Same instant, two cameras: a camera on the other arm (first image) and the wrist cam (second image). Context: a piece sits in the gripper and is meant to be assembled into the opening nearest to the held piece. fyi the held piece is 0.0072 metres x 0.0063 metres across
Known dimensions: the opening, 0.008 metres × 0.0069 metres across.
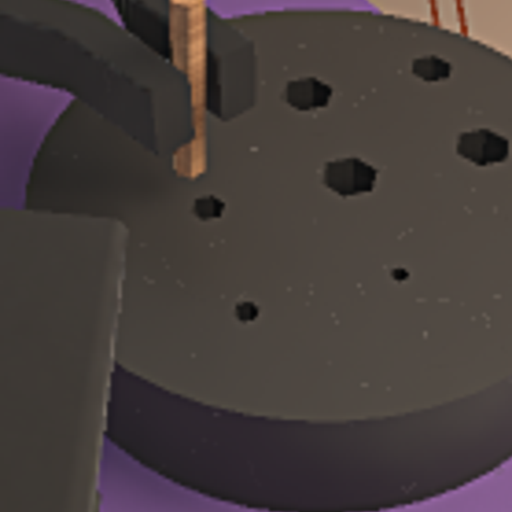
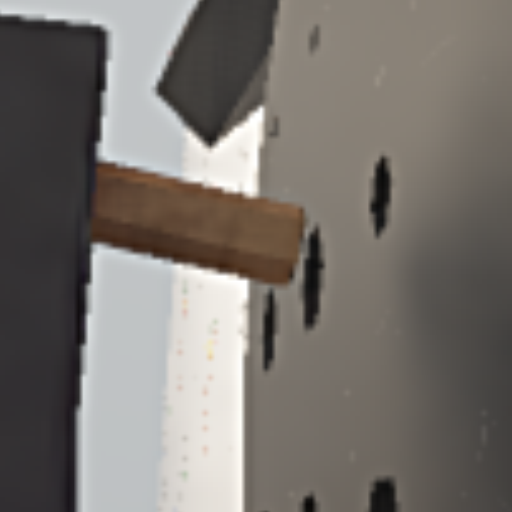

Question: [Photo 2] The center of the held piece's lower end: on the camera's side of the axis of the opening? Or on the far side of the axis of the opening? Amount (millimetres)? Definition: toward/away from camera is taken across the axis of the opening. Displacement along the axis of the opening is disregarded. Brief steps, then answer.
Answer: Photo 2: tip at (297, 247), opening at (380, 195)
Photo 1: tip at (189, 166), opening at (207, 207)
Let g be the gap along the axis, d the offset away from photo 2's camera, and s the offset downward in photo 2
s ≈ 5.0 mm
In photo 2 it looks 6.7 mm out along the axis: 0.97 g + 0.23 d - 0.01 s = 6.7
In photo 1 it looks -3.2 mm across the axis (right is positive): 1.0 d + 0.09 s = -3.2
Solving: g = 7.8 mm, d = -3.6 mm
=> camera's side, 3.6 mm
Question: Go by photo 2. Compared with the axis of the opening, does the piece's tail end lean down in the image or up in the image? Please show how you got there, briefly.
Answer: Tip at (297, 247)
10 mm back along its center line: (182, 221)
If it were straight, that would be at (179, 239)
The difference has a component of 17.7 px up in the image
At about 11.75 px/mm, that's 17.7 / 11.75 = 1.5 mm
Its tail end leans asin(1.5 / 10) = 9° that way, so its tip points down in the image
=> up
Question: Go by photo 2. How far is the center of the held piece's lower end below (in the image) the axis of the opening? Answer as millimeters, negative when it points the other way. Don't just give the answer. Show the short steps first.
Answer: Tip at (297, 247), opening at (380, 195)
Gap along the axis ≈ 7.8 mm
Pushed straight in, it lands at (387, 252)
Its miss has a component of 56.3 px down in the image
Scale that way ≈ 11.28 px/mm
Offset = 56.3 / 11.28 = 5.0 mm
=> 5.0
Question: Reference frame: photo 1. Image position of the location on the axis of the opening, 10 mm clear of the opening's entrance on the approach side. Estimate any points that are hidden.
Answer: (205, 174)
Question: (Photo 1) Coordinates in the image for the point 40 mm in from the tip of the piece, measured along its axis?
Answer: (187, 36)
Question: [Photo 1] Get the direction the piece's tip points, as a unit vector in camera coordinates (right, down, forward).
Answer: [-0.06, 0.64, 0.77]
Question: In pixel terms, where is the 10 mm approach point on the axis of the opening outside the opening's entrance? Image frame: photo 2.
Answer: (270, 188)
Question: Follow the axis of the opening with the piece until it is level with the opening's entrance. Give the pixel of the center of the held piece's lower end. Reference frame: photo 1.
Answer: (191, 192)
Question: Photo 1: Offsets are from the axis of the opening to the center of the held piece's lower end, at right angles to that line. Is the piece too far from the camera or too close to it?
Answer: Too far from the camera, by 5.3 mm.
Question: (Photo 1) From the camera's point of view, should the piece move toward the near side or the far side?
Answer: Toward the near side.
